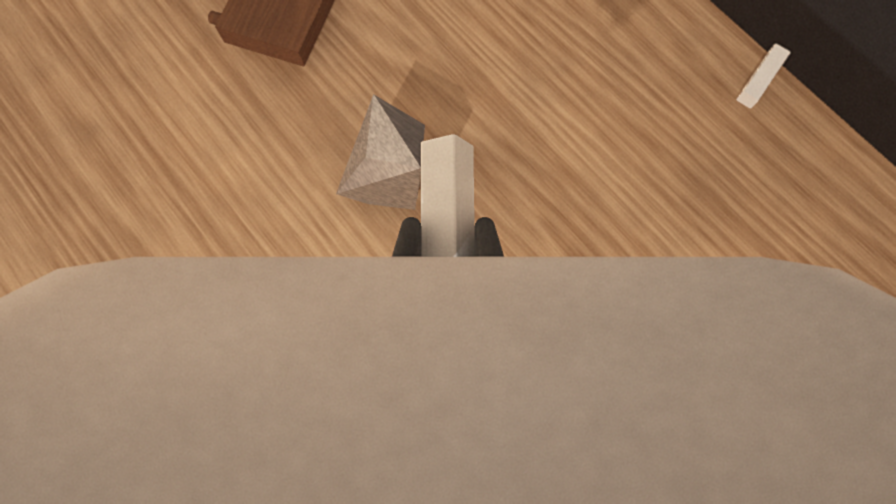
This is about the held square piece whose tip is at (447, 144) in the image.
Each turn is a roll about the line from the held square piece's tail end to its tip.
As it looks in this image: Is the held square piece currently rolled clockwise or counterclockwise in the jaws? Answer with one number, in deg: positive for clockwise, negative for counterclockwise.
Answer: -31
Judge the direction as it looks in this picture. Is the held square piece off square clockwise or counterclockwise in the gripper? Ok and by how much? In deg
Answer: Counterclockwise, 31 deg
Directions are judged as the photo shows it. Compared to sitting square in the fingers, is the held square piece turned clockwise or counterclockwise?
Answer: Counterclockwise
